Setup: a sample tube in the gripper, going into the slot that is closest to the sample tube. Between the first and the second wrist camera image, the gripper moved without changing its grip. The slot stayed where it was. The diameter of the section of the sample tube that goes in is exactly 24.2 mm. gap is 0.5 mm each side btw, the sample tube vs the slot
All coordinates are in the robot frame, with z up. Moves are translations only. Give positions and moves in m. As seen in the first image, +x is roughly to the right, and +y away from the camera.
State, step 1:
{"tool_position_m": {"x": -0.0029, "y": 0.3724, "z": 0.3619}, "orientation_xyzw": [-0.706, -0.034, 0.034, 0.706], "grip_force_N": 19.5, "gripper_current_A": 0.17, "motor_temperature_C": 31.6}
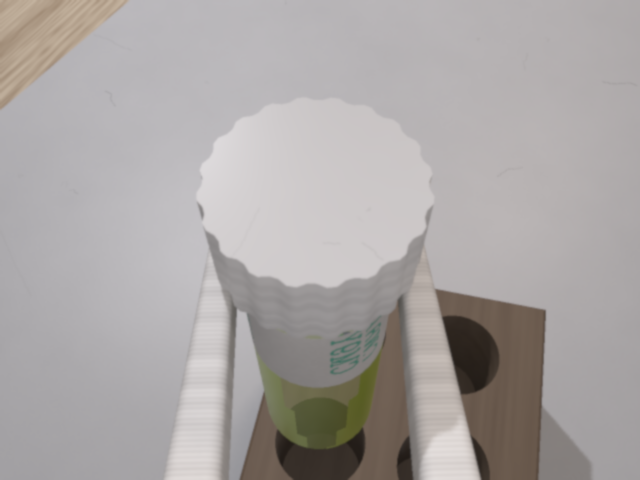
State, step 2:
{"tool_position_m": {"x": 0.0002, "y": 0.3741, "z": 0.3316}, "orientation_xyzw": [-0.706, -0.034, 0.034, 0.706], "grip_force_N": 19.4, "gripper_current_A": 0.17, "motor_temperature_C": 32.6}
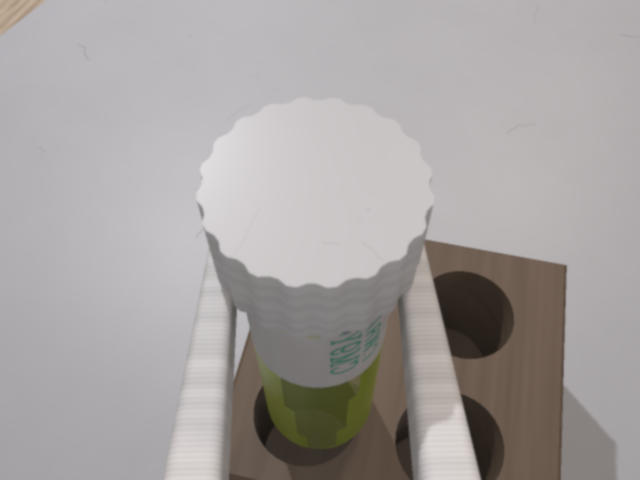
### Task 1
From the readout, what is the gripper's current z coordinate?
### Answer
0.3316 m
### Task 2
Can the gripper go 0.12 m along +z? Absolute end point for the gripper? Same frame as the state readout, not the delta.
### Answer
{"x": 0.0002, "y": 0.3741, "z": 0.4516}
